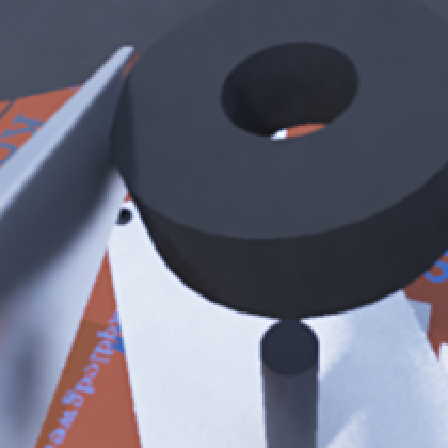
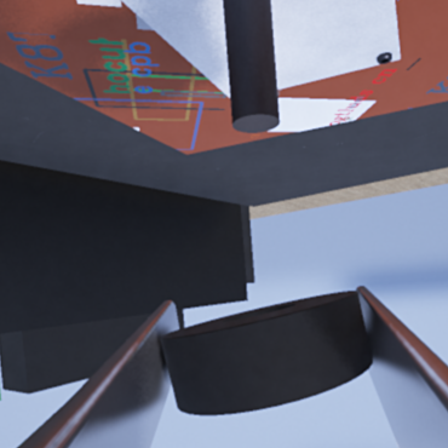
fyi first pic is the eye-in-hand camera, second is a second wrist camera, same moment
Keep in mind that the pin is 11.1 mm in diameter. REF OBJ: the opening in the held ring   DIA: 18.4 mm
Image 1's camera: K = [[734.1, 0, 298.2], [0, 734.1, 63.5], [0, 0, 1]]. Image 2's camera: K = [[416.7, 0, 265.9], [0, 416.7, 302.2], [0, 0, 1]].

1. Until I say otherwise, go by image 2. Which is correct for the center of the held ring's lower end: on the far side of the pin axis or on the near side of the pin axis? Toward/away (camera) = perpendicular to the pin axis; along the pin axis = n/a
far side
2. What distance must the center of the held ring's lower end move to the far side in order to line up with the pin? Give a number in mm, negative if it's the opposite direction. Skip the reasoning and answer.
-3.1
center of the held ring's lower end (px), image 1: [307, 170]
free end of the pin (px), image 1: [289, 346]
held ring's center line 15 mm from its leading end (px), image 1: [290, 94]
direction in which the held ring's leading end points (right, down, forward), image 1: [0.15, 0.76, 0.64]
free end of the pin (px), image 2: [256, 124]
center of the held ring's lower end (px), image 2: [258, 312]
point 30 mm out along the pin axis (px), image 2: [266, 254]
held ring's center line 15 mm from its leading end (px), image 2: [272, 372]
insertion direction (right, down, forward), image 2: [-0.08, -1.00, -0.05]
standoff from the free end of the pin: 43.8 mm
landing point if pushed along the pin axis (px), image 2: [244, 130]
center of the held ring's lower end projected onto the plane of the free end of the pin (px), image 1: [305, 331]
